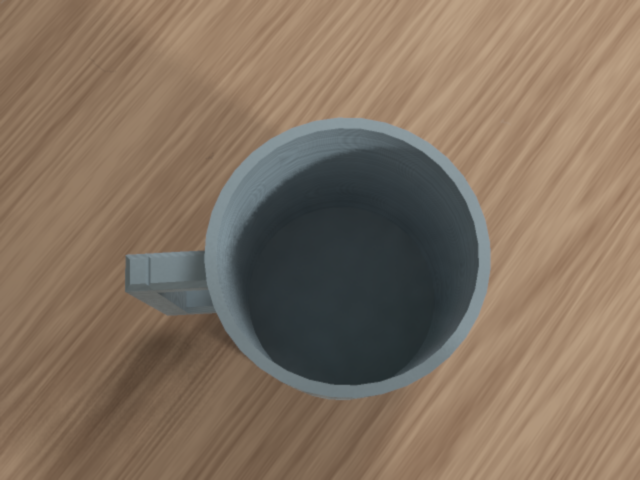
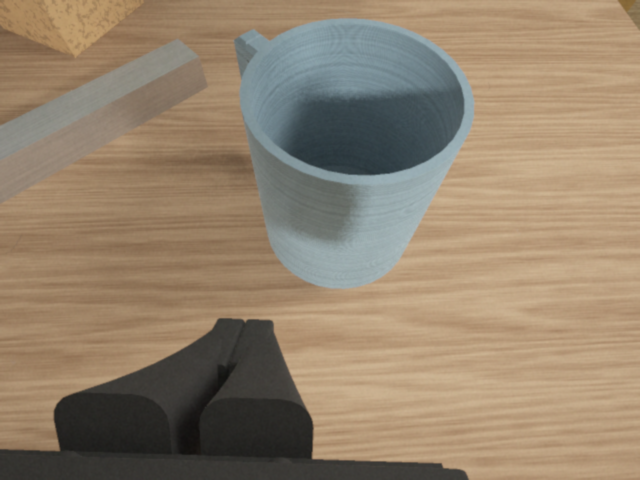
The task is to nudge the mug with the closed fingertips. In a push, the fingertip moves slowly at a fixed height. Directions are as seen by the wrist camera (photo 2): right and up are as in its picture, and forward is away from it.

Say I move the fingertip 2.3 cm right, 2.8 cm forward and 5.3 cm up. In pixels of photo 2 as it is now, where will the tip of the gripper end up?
[316, 184]

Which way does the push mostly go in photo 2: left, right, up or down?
up

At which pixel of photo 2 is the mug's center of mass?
[335, 173]

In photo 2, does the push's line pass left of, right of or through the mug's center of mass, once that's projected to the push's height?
Through it

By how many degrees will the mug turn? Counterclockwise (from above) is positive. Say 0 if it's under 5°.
0

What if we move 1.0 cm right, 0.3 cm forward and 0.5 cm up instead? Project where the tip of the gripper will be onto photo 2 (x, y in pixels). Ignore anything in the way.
[276, 316]

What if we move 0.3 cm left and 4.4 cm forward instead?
[260, 309]
